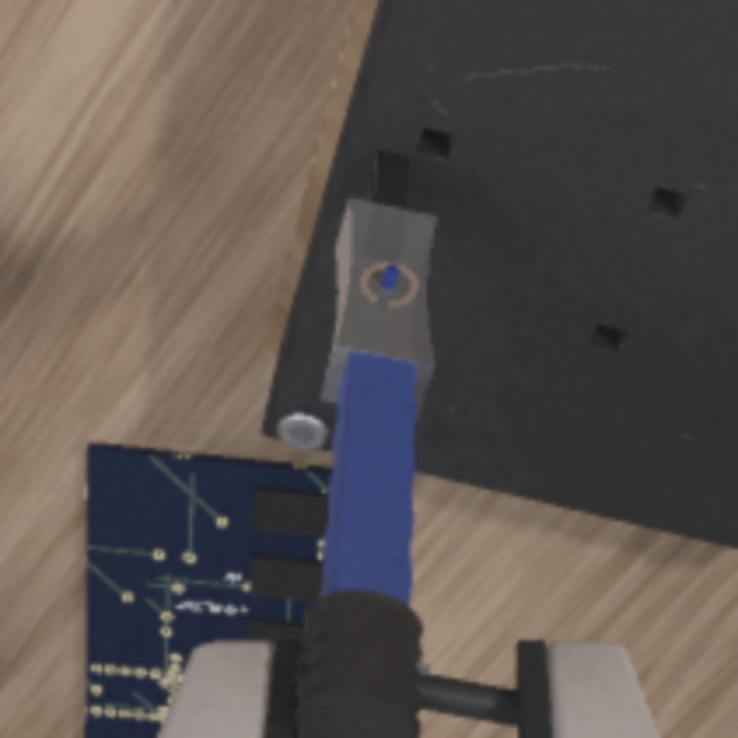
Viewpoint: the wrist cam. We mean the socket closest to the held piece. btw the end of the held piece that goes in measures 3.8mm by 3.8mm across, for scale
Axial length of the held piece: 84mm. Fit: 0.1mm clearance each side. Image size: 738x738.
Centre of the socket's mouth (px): [435, 144]
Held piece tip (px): [389, 165]
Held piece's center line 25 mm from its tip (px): [382, 287]
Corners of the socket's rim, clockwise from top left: [423, 127], [455, 136], [447, 161], [415, 152]
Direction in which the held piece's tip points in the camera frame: [0.00, -0.46, 0.89]
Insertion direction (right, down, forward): [0.08, -0.55, 0.83]
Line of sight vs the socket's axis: 38 deg

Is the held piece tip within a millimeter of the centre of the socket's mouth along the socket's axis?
Yes
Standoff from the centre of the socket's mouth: 0.5 mm
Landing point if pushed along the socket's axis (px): [390, 163]

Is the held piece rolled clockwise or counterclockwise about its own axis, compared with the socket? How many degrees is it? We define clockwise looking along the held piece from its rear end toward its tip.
Unclear from this view: probably between 29 deg clockwise and 4 deg counterclockwise. A closer look or another angle would help.

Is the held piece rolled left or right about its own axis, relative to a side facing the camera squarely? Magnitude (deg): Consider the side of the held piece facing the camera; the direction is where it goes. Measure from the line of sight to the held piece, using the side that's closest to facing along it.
Unclear from this view: somewhere between 3 deg left and 30 deg right. I'd look again from closer, or from another side.

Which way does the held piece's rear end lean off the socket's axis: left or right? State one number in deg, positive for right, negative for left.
4

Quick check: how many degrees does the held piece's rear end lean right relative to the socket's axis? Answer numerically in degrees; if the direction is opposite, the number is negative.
4

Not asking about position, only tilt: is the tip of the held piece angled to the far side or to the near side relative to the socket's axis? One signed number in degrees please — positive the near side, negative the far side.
-7

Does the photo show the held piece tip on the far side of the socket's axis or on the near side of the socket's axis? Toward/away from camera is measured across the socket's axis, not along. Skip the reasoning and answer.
Far side

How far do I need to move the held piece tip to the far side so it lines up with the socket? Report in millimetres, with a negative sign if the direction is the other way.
-3.9
